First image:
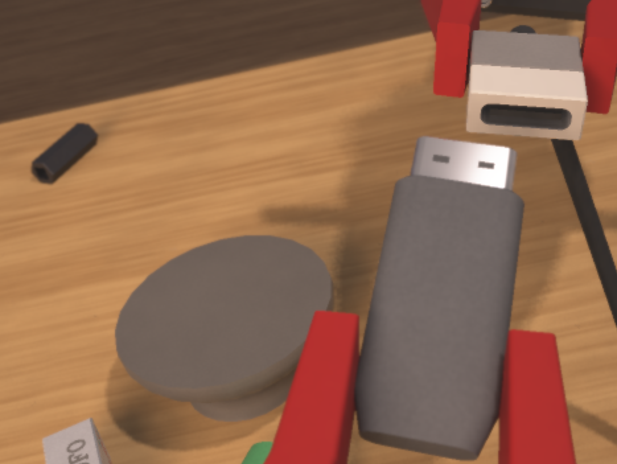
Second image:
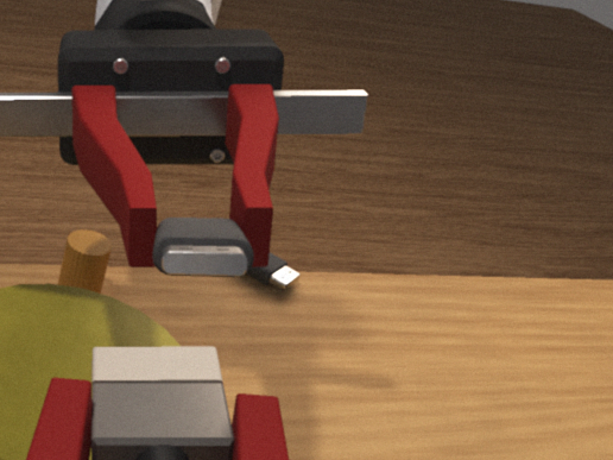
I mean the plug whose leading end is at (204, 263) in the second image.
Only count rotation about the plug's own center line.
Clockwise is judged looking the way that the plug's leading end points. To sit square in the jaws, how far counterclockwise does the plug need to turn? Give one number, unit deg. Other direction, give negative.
-1
